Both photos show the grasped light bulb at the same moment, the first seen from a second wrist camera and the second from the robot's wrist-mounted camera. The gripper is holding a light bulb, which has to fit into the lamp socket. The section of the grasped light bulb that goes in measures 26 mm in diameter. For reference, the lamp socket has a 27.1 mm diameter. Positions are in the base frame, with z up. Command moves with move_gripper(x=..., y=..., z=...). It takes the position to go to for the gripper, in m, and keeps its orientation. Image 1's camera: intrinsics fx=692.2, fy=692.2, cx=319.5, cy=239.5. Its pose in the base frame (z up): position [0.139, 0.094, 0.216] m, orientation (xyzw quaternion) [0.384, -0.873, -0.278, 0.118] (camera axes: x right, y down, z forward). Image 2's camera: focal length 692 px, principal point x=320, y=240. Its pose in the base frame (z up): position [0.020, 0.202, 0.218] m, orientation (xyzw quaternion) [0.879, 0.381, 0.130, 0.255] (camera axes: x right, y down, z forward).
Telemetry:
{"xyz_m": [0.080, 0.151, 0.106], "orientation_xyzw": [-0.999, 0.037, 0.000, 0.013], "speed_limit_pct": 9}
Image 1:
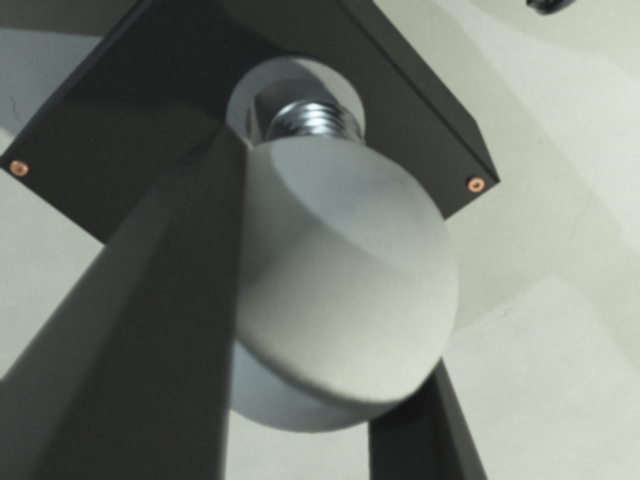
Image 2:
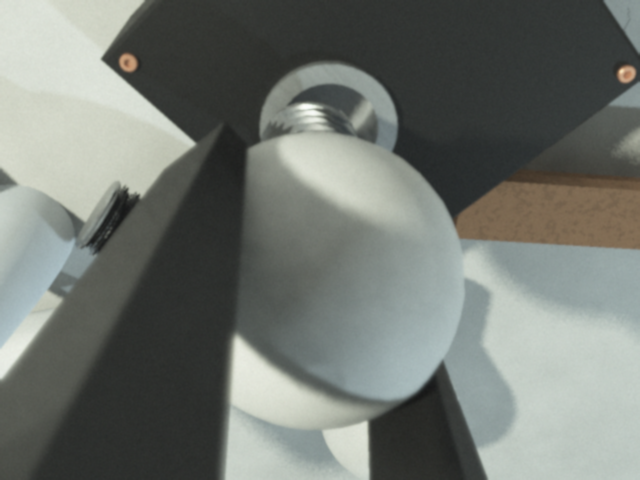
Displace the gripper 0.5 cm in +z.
move_gripper(x=0.080, y=0.151, z=0.111)

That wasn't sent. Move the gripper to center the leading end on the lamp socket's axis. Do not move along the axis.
move_gripper(x=0.084, y=0.155, z=0.106)

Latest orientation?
[-0.999, 0.037, 0.000, 0.013]
